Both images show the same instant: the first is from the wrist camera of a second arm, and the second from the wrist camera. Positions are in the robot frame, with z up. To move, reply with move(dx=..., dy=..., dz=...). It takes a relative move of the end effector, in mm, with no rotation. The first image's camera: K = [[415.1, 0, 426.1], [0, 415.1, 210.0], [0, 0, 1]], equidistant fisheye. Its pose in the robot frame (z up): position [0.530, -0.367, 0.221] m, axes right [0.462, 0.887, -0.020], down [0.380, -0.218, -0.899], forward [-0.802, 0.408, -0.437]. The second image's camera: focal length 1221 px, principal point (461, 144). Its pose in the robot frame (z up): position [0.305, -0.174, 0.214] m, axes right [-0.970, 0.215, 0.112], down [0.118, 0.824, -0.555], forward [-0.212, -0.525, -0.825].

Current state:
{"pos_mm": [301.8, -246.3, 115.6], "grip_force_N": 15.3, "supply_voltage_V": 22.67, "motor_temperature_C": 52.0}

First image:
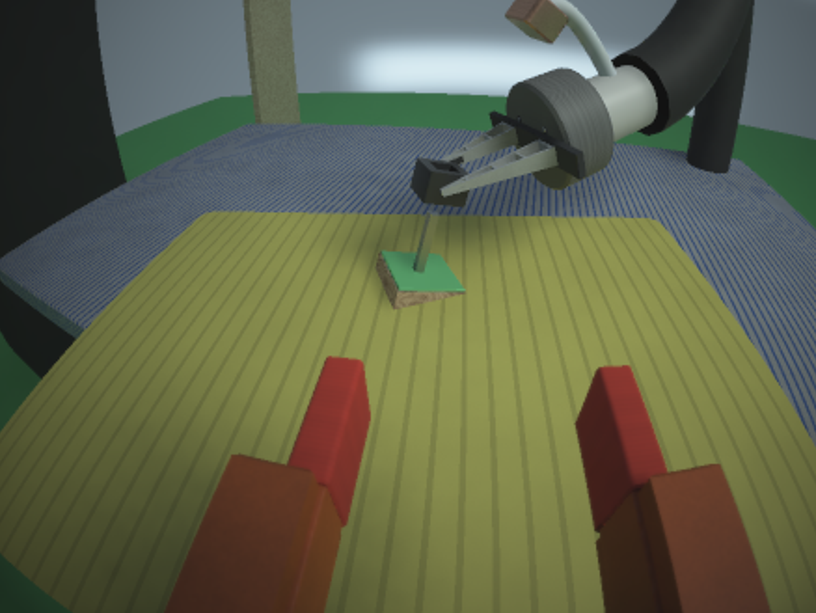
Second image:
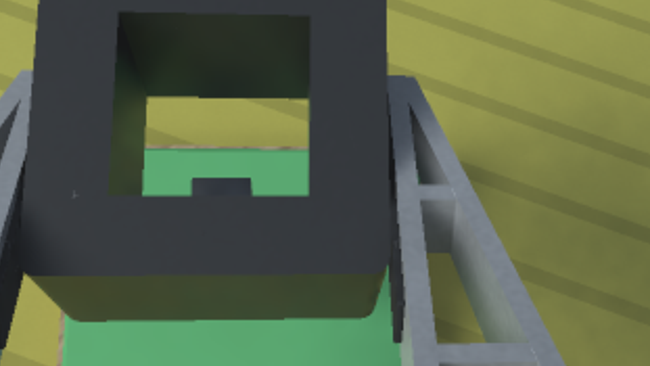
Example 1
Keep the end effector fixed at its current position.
move(dx=0.0, dy=0.0, dz=0.0)
